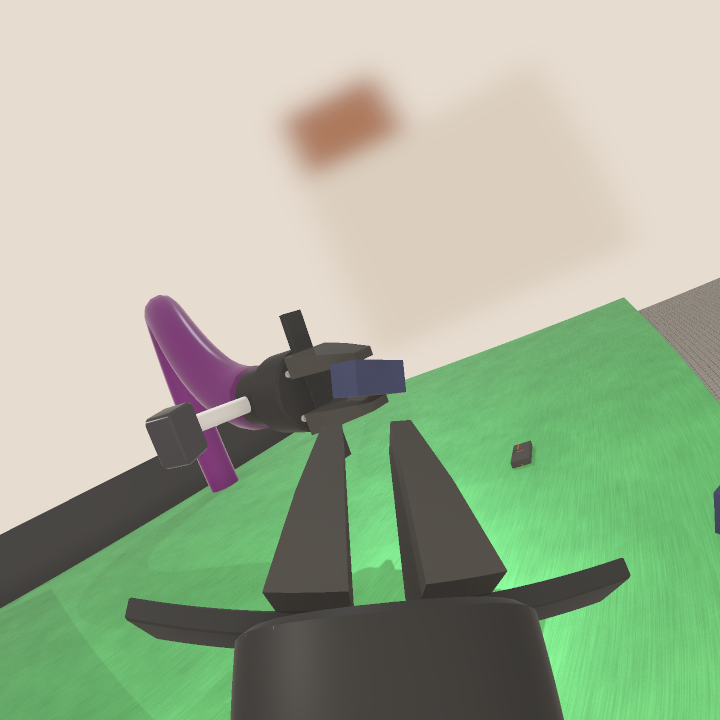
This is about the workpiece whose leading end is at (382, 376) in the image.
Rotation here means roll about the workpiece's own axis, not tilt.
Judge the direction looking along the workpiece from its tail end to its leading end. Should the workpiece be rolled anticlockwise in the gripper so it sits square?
no
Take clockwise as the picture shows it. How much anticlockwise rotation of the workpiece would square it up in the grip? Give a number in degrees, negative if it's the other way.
18
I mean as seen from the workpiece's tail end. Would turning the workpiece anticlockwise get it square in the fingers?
no
